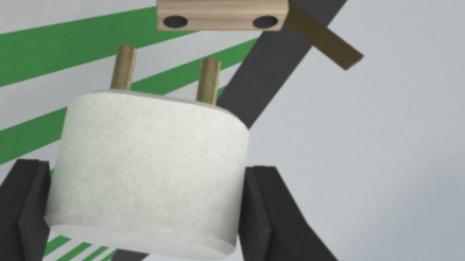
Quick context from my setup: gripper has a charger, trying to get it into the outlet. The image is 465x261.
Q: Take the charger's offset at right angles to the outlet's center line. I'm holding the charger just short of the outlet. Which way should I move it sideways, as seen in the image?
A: Right.

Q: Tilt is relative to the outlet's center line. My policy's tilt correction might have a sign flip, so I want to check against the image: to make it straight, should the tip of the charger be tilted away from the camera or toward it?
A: The tip should be tilted toward the camera.

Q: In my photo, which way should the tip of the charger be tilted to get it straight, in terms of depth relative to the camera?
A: Toward the camera

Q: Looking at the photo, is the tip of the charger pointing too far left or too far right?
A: It's pointing too far right.

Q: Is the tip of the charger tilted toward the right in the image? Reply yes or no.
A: yes

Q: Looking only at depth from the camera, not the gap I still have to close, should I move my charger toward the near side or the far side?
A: Toward the near side.

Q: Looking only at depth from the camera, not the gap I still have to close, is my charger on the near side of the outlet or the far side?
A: It's on the far side.

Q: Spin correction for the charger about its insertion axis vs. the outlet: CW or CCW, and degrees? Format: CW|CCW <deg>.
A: CCW 2.8
